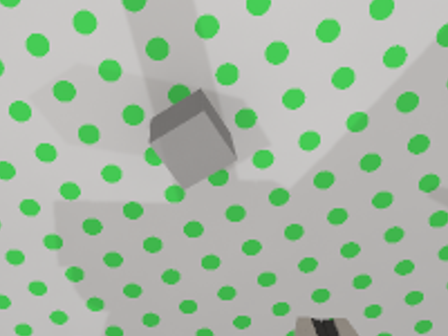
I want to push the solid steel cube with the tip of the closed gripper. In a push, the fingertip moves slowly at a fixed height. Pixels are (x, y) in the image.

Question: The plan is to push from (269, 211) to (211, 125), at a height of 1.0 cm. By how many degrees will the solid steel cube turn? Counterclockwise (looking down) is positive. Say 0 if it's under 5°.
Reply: 39
